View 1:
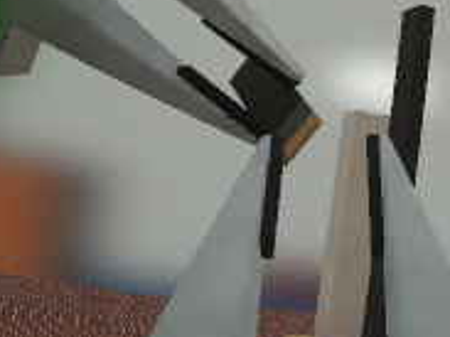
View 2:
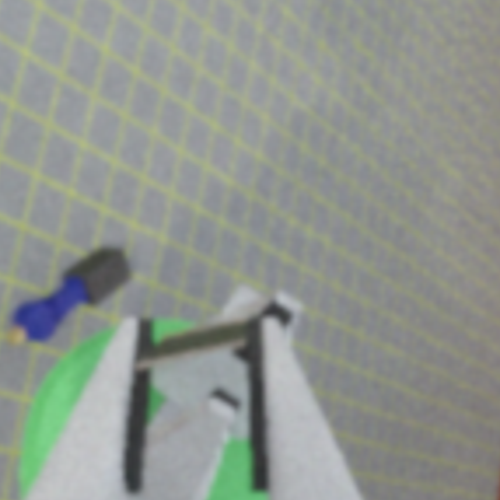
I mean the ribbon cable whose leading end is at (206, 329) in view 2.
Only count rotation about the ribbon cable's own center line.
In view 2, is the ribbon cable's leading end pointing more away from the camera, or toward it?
Away
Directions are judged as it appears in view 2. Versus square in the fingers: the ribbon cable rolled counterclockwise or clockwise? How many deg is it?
Counterclockwise, 12°
